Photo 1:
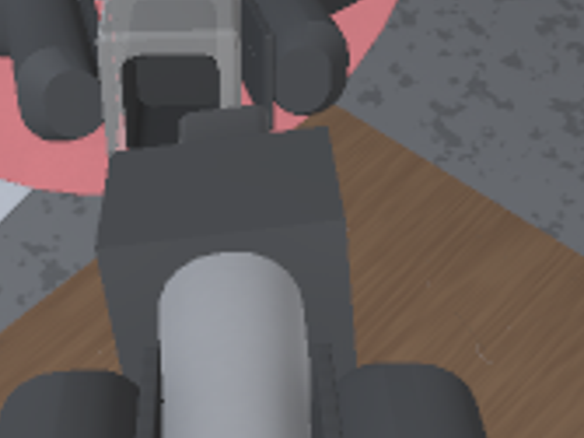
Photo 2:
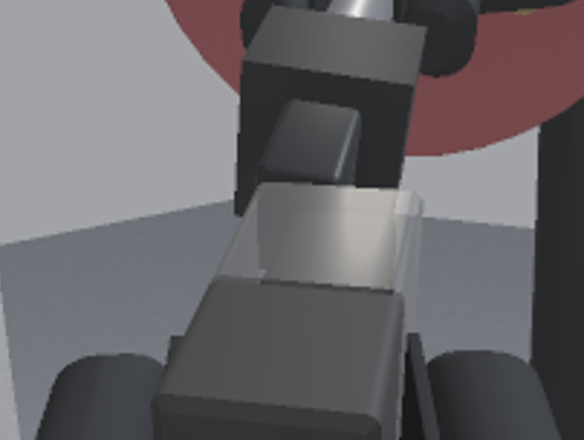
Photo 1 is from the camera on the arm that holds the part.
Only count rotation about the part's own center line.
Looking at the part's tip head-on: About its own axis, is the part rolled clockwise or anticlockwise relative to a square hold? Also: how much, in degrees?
6° clockwise
